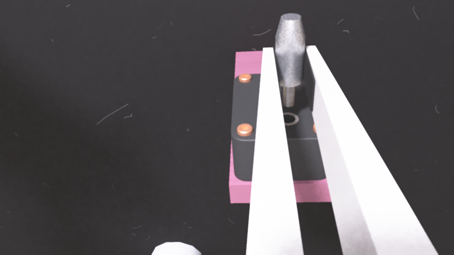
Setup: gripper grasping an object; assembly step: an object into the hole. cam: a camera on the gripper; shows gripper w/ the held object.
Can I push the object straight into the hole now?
Yes. It's lined up and straight, so guide it straight in.
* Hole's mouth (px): [287, 118]
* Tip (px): [288, 104]
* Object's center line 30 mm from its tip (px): [290, 31]
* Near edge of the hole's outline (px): [287, 123]
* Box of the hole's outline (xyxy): [280, 114, 295, 123]
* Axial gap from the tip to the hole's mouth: 7 mm
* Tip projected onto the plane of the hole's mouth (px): [287, 118]
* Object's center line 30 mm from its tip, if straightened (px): [290, 31]
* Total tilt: 0°
